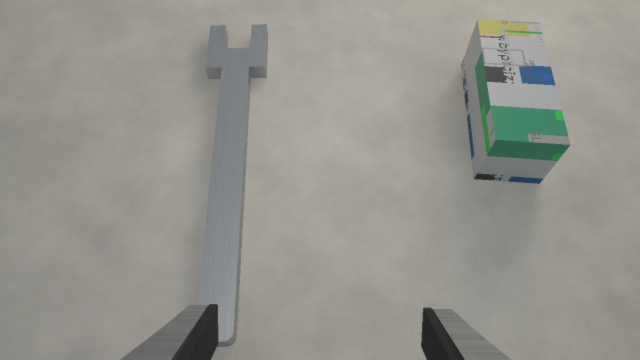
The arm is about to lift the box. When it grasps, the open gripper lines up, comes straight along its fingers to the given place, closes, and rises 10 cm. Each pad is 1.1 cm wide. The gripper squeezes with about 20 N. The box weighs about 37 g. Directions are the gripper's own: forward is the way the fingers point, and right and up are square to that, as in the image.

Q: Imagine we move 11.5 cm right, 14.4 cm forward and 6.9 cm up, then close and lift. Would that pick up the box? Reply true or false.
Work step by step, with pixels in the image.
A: Open fingertips: (479, 93) and (577, 94)
Their height above the table: 4.0 cm
Way in: clear.
The fingers overlap it by 0.4 cm from their tips.
Width at the pads: 3.8 cm
Once gripped, the pads press on it head-on.
Weight: about 37 g
Center of mass: (507, 98)
The pads can hold that.
Answer: true
